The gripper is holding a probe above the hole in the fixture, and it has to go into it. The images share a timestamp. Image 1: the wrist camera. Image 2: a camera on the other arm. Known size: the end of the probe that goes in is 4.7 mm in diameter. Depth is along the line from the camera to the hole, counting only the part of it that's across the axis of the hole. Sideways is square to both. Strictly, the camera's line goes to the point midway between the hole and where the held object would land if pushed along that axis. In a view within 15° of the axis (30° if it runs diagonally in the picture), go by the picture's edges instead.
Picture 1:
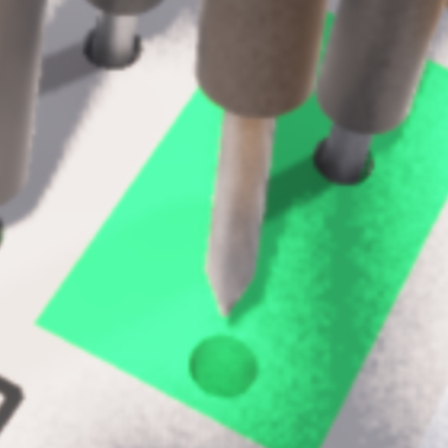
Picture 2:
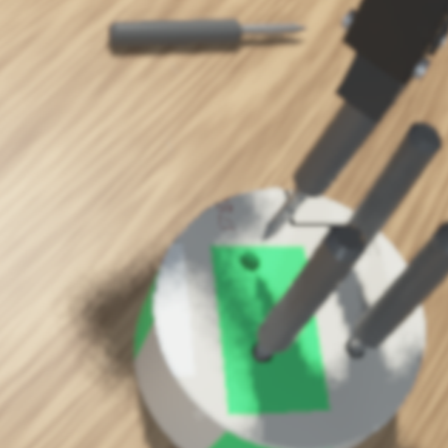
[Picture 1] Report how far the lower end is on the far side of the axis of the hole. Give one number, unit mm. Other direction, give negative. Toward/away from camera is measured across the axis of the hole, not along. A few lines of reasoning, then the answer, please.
Picture 1: lower end at (224, 313), hole at (223, 366)
Picture 2: lower end at (262, 241), hole at (250, 261)
Let g be the gap along the axis, d the offset away from picture 1's camera, and s the offset to the right in picture 1
s ≈ -1.2 mm
In picture 1 it looks 4.7 mm out along the axis: 0.52 g + 0.86 d = 4.7
In picture 2 it looks 7.0 mm out along the axis: 0.55 g - 0.55 d - 0.63 s = 7.0
Solving: g = 10.5 mm, d = -0.9 mm
Answer: -0.9
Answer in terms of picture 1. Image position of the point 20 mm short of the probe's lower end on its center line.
(241, 179)
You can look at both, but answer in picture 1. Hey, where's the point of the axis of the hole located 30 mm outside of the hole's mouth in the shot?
(268, 192)
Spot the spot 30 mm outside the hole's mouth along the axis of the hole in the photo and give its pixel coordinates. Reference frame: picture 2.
(280, 210)
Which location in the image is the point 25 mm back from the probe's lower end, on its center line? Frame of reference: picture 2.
(296, 198)
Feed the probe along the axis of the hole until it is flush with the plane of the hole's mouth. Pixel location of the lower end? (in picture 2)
(252, 258)
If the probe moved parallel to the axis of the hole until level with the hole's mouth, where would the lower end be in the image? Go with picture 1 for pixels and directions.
(210, 370)
